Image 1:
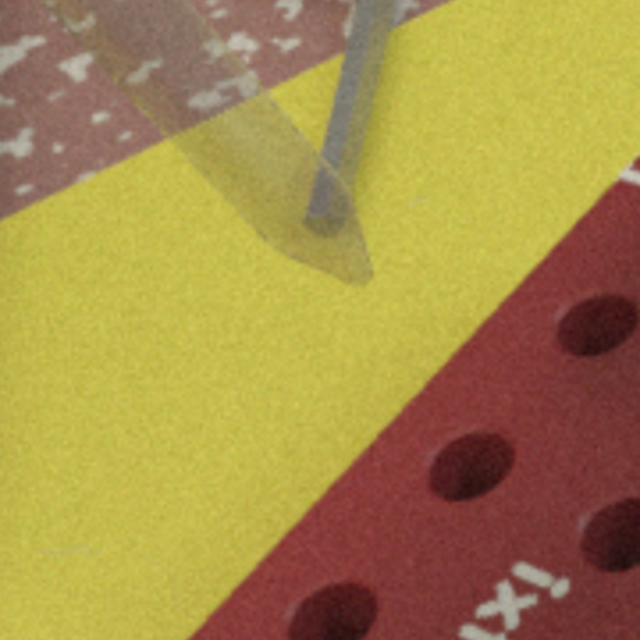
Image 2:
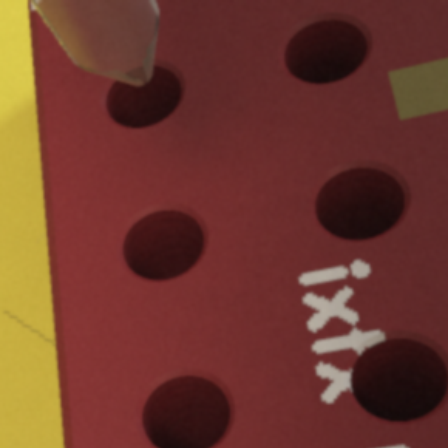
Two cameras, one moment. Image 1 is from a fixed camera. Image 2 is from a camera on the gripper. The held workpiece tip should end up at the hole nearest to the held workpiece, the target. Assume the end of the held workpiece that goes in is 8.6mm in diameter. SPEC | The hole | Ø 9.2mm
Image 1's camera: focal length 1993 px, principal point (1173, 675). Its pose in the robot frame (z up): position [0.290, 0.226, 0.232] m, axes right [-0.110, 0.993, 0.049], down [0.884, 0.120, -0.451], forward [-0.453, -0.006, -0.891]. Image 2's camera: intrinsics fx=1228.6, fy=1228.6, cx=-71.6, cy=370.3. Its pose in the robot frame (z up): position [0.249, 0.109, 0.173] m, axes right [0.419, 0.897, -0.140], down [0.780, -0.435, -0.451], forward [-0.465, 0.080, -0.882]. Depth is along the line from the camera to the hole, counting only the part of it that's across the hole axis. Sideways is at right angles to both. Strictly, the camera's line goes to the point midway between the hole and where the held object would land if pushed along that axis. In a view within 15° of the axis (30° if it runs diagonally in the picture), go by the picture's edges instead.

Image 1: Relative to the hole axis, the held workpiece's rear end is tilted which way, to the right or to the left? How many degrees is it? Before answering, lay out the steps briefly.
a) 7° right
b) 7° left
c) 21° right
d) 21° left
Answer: Leading end at (363, 277)
30 mm back along its center line: (132, 18)
If it were straight, that would be at (183, 10)
The difference has a component of 47.8 px to the left
At about 13.05 px/mm, that's 47.8 / 13.05 = 3.7 mm
Its rear end leans asin(3.7 / 30) = 7° that way, so its leading end points to the right
Answer: b

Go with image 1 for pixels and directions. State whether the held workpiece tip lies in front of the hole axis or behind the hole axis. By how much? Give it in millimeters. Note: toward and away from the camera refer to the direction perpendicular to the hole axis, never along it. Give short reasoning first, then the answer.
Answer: Image 1: leading end at (363, 277), hole at (468, 462)
Image 2: leading end at (140, 75), hole at (161, 242)
Let g be the gap along the axis, d the offset away from image 1's camera, and s the offset to the right in image 1
s ≈ 1.6 mm
In image 1 it looks 18.8 mm out along the axis: 0.73 g + 0.68 d = 18.8
In image 2 it looks 3.4 mm across the axis (right is positive): -0.82 d + 0.57 s = 3.4
Solving: g = 28.6 mm, d = -3.0 mm
Answer: In front, 3.0 mm

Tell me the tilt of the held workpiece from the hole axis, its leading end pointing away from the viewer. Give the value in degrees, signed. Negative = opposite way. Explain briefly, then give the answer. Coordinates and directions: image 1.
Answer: Leading end at (363, 277)
30 mm back along its center line: (132, 18)
If it were straight, that would be at (183, 10)
The difference has a component of 20.7 px away from the viewer
At about 7.17 px/mm, that's 20.7 / 7.17 = 2.9 mm
Its rear end leans asin(2.9 / 30) = 6° that way, so its leading end points toward the viewer
Answer: -6

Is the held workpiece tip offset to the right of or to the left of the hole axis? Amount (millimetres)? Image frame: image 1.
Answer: Right, 1.6 mm
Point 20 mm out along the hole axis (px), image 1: (378, 331)
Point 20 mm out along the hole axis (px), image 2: (124, 138)
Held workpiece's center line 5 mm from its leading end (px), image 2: (122, 46)
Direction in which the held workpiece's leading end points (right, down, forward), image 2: [0.47, 0.33, 0.82]
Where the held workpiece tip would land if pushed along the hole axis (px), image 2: (191, 234)
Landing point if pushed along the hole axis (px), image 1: (493, 471)
